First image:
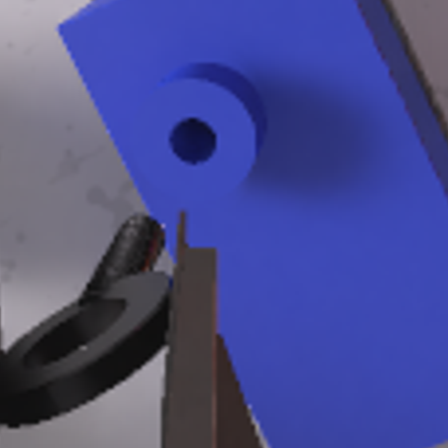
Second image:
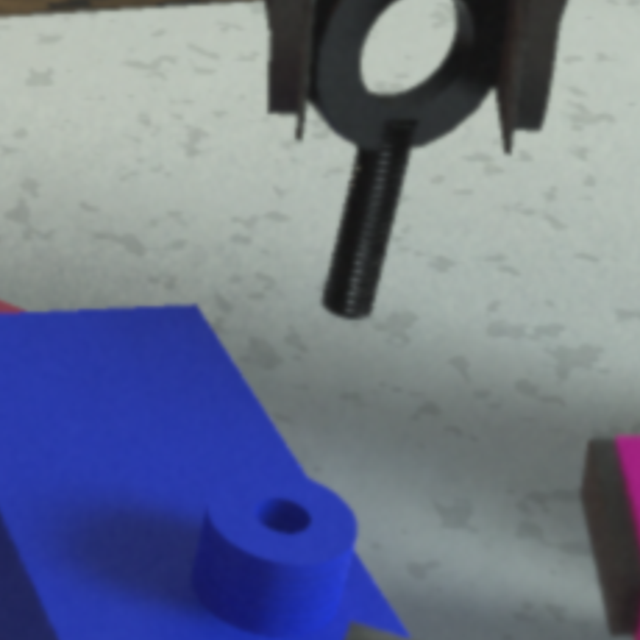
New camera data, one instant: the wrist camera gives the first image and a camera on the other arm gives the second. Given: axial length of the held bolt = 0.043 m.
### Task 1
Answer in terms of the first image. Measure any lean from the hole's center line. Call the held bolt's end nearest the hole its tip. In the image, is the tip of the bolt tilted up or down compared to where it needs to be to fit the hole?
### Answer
up
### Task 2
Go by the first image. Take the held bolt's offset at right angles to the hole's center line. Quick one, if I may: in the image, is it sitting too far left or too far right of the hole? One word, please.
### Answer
left
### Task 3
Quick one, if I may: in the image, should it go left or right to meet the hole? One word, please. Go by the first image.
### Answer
right
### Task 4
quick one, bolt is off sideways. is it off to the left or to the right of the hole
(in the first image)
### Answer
to the left
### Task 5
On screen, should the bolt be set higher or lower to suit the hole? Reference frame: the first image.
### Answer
higher
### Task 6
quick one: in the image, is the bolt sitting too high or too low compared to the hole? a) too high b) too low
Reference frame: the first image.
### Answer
b
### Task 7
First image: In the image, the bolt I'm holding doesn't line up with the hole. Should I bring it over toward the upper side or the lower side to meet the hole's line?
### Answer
upper
